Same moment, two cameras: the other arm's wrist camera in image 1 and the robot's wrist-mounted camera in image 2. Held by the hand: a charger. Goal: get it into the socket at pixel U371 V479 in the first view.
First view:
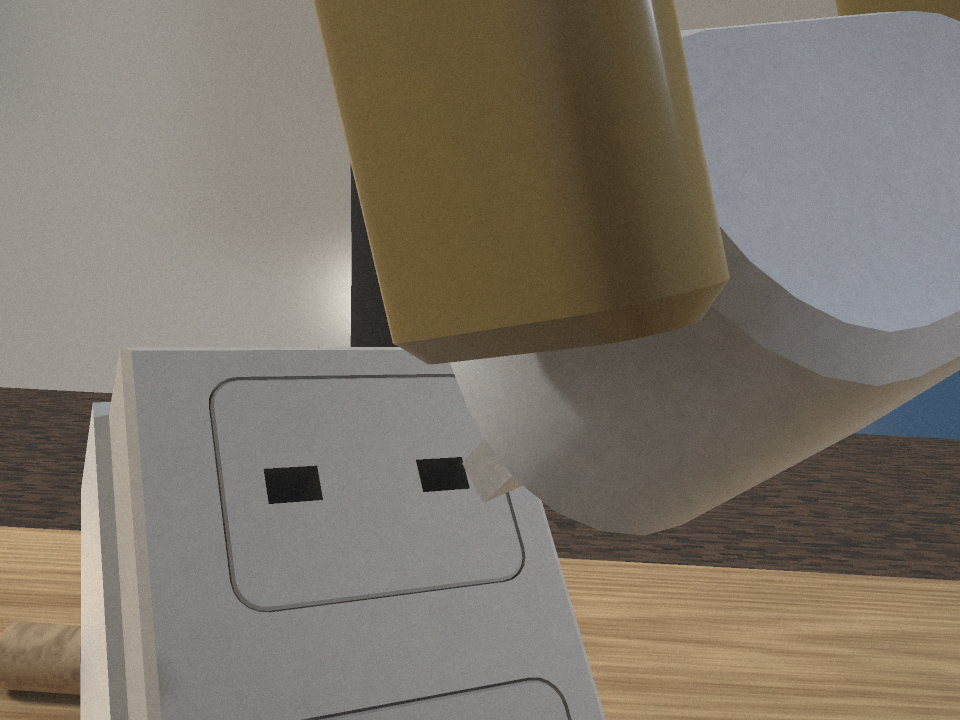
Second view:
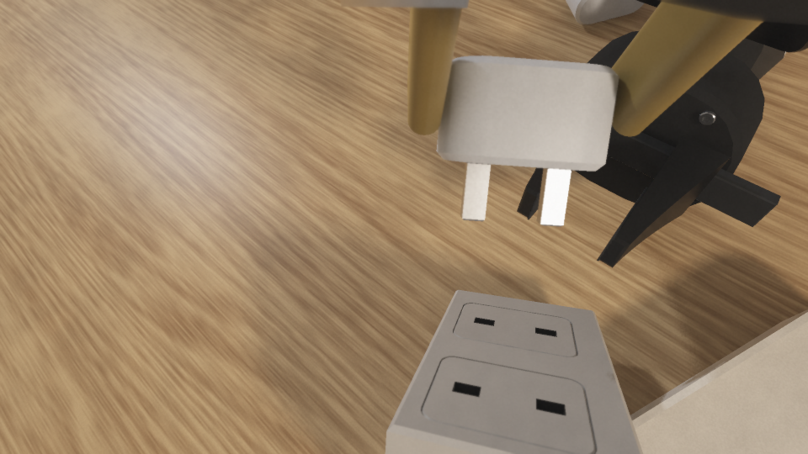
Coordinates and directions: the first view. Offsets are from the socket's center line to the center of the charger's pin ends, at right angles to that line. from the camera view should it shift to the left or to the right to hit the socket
to the left
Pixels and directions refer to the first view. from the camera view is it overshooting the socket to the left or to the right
to the right
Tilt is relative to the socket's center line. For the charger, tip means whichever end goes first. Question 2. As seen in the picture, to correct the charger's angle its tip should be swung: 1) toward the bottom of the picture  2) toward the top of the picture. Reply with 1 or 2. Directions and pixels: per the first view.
1
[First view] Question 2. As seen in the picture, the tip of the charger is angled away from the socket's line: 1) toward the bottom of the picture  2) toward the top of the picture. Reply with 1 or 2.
2
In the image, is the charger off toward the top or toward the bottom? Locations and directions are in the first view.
Bottom
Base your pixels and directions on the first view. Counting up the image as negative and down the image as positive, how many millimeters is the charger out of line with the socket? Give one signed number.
+14 mm
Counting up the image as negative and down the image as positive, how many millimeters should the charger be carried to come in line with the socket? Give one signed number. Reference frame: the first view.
-14 mm
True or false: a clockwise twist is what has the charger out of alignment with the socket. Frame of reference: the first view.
False
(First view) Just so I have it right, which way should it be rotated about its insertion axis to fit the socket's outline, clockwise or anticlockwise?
Clockwise
